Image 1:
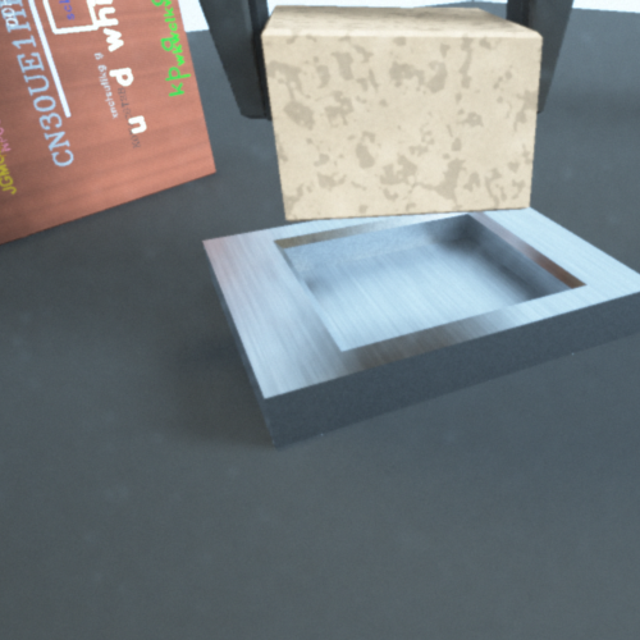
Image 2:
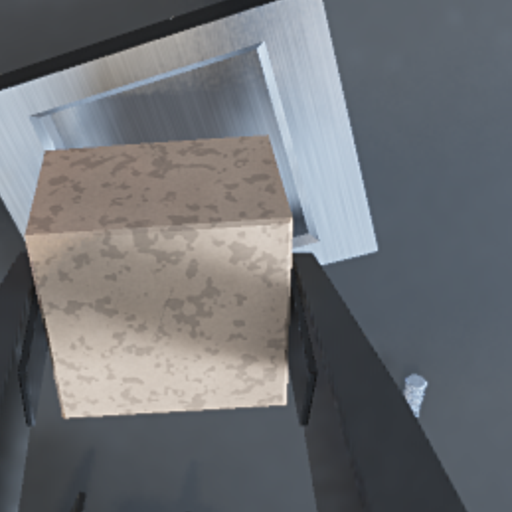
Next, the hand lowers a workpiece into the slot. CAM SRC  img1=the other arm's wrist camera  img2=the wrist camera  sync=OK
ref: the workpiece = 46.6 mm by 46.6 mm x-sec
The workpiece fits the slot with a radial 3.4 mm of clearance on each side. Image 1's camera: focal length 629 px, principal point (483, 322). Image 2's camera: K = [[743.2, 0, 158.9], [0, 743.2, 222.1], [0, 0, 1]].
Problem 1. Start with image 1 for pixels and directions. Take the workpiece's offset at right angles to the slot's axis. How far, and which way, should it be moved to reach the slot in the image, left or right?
4 mm right

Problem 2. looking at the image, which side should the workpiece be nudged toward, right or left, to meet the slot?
right

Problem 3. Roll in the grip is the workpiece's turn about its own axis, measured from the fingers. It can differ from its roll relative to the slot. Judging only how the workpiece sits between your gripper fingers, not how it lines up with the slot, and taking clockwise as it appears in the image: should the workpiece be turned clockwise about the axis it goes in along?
Yes

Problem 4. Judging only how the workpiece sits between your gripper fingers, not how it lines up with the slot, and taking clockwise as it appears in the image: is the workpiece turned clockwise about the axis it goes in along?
No

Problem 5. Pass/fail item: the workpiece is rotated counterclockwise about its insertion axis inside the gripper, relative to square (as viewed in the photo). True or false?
True

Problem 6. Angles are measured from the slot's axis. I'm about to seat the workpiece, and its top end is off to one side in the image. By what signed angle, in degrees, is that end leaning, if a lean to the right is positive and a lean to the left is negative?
2°

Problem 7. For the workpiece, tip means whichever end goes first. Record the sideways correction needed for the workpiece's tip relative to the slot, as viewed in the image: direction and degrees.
Right, 2°

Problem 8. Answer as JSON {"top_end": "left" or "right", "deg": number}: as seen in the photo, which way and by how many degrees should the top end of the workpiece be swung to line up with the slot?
{"top_end": "left", "deg": 2}

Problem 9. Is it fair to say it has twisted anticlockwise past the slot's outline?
No
